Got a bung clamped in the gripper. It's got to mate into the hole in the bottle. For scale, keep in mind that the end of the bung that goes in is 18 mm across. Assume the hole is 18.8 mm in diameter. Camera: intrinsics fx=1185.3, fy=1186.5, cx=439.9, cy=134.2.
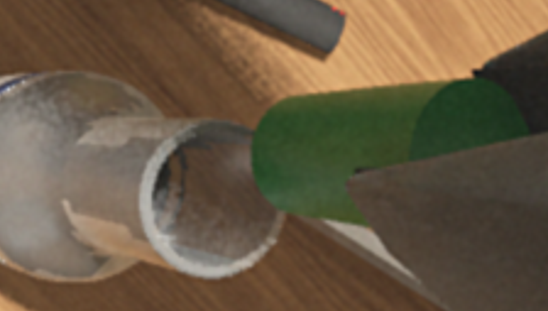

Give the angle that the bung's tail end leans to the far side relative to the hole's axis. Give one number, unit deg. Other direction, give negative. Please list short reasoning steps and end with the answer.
If it were straight, the bung would be seen about 27° from end-on
It's seen about 34° from end-on
Its tail end leans 34 - 27 = 7° to the far side, so its leading end points to the near side
Answer: 7

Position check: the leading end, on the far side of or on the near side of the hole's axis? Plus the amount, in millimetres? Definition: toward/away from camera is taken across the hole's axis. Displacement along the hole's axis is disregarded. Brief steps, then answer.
Leading end at [302, 154], hole at [217, 198]
Gap along the axis ≈ 6.2 mm
Pushed straight in, it lands at [282, 153]
Its miss has a component of 58.9 px to the far side
Scale that way ≈ 6.57 px/mm
Offset = 58.9 / 6.57 = 9.0 mm
Answer: far side, 9.0 mm
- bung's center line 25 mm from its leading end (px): [417, 158]
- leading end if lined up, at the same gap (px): [236, 201]
